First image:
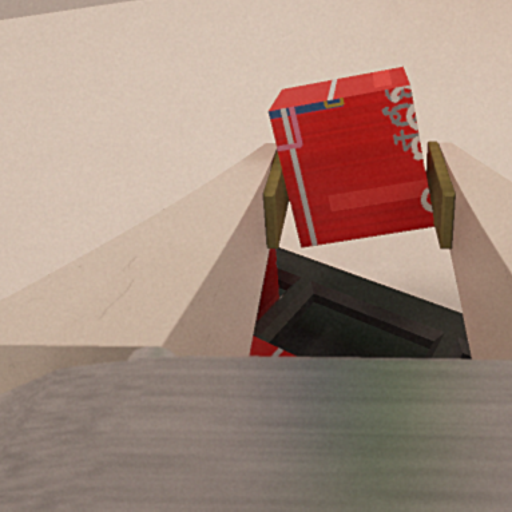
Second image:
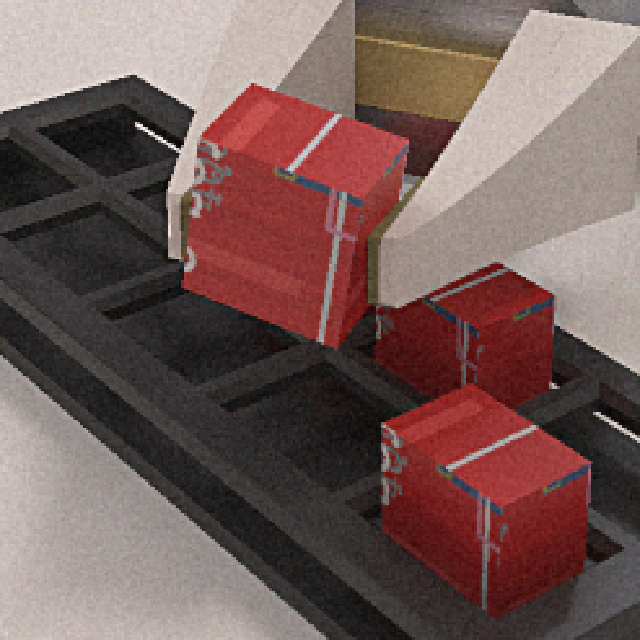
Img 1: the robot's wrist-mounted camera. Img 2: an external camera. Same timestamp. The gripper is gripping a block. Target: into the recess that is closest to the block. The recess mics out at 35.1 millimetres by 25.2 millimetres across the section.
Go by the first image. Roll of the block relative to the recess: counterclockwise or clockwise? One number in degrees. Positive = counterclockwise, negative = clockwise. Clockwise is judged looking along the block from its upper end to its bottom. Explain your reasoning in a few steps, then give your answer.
Across its bottom, its midline runs from (305, 226) to (429, 206)
Matched to the recess, that would run from (315, 211) to (425, 222)
So it's rolled about 28° counterclockwise
=> 28
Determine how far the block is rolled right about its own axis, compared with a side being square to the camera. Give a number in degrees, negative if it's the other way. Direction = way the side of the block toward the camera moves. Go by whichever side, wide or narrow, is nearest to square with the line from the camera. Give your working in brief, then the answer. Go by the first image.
Across its bottom, its midline runs from (305, 226) to (429, 206)
Square to the camera, that would run from (305, 229) to (428, 204)
So it's rolled about 5° left
=> -5
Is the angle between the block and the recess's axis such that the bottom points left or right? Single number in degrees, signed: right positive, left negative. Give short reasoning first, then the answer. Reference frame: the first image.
Bottom at (366, 216)
30 mm back along its center line: (341, 95)
If it were straight, that would be at (366, 96)
The difference has a component of 24.8 px left
At about 4.57 px/mm, that's 24.8 / 4.57 = 5.4 mm
Its upper end leans asin(5.4 / 30) = 10° that way, so its bottom points right
=> 10
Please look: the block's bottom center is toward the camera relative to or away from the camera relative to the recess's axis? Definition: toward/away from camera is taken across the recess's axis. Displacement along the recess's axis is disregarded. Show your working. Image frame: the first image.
The first image: bottom at (366, 216), recess at (346, 342)
The second image: bottom at (284, 286), recess at (329, 413)
Let g be the gap along the axis, d the offset away from the first image's camera, and s the offset to the right in the first image
s ≈ 5.2 mm
In the first image it looks 26.8 mm out along the axis: 0.71 g + 0.7 d - 0.02 s = 26.8
In the second image it looks 22.0 mm out along the axis: 0.83 g - 0.51 d + 0.23 s = 22.0
Solving: g = 30.0 mm, d = 8.0 mm
=> Away
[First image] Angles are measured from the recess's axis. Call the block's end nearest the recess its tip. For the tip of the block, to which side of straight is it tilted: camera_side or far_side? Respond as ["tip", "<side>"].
["tip", "camera_side"]
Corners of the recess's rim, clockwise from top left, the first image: (313, 287), (434, 334), (390, 415), (255, 349)
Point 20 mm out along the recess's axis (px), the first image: (345, 273)
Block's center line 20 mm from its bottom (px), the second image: (297, 195)
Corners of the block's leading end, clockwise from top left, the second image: (234, 228), (383, 286), (337, 349), (182, 287)
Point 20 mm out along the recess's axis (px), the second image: (329, 320)
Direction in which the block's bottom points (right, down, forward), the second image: [-0.14, 0.82, 0.56]
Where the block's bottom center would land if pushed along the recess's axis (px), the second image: (286, 430)
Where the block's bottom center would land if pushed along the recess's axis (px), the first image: (366, 318)
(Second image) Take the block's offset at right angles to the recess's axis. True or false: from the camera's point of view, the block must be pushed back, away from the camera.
True
